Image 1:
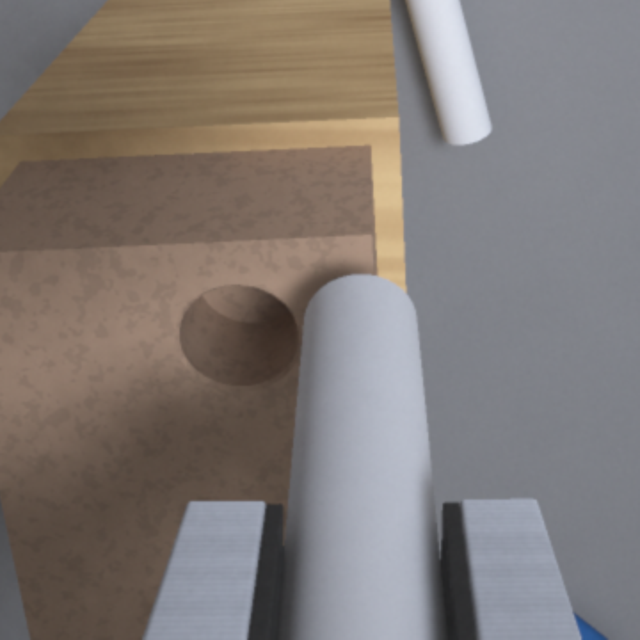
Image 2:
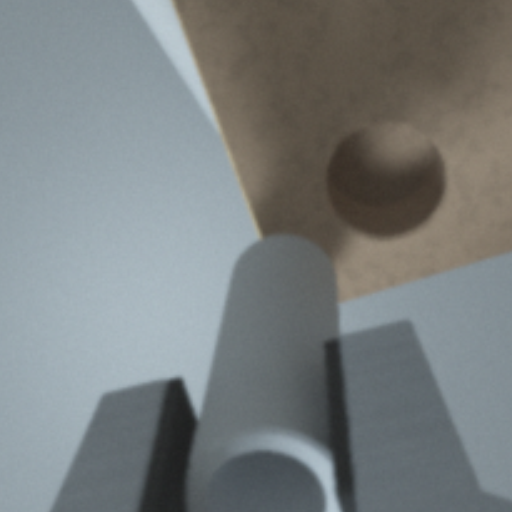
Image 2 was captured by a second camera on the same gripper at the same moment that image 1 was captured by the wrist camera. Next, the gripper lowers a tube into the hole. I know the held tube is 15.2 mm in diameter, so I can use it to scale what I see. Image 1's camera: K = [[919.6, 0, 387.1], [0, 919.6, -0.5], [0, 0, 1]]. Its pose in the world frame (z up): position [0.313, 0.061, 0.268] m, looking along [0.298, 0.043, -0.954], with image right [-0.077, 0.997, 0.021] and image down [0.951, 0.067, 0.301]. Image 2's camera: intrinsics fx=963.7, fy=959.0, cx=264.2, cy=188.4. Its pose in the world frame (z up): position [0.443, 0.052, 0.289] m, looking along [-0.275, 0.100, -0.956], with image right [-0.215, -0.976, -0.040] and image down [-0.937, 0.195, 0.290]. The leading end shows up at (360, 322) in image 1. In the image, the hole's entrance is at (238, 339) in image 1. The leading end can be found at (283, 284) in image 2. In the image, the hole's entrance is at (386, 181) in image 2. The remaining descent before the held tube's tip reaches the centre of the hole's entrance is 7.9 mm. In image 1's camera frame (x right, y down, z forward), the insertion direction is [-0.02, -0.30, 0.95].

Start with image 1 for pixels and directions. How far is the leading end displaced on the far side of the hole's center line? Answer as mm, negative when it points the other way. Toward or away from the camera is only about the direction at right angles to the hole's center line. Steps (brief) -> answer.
Image 1: leading end at (360, 322), hole at (238, 339)
Image 2: leading end at (283, 284), hole at (386, 181)
Let g be the gap along the axis, d the offset away from image 1's camera, and s the offset to the right in image 1
s ≈ 16.6 mm
In image 1 it looks -4.6 mm out along the axis: 0.62 g + 0.78 d - 0.07 s = -4.6
In image 2 it looks 10.2 mm out along the axis: 0.29 g - 0.95 d - 0.12 s = 10.2
Solving: g = 7.7 mm, d = -10.5 mm
So: -10.5
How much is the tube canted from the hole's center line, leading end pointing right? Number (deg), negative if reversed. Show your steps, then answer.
Leading end at (360, 322)
30 mm back along its center line: (361, 508)
If it were straight, that would be at (358, 507)
The difference has a component of 2.9 px right
At about 9.67 px/mm, that's 2.9 / 9.67 = 0.3 mm
Its back end leans asin(0.3 / 30) = 1° that way, so its leading end points left
So: -1
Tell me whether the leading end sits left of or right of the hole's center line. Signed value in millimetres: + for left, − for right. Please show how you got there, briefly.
Leading end at (360, 322), hole at (238, 339)
Gap along the axis ≈ 7.9 mm
Pushed straight in, it lands at (360, 287)
Its miss has a component of 115.8 px right
Scale that way ≈ 6.98 px/mm
Offset = 115.8 / 6.98 = 16.6 mm
So: -16.6
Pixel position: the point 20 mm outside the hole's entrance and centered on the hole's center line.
(217, 444)
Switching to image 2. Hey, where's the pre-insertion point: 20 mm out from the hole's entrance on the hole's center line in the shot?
(399, 226)
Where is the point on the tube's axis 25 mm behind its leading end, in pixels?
(277, 367)
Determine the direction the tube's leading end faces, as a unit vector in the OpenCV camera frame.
[0.05, -0.29, 0.96]
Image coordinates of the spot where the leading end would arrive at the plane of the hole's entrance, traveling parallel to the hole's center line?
(285, 264)
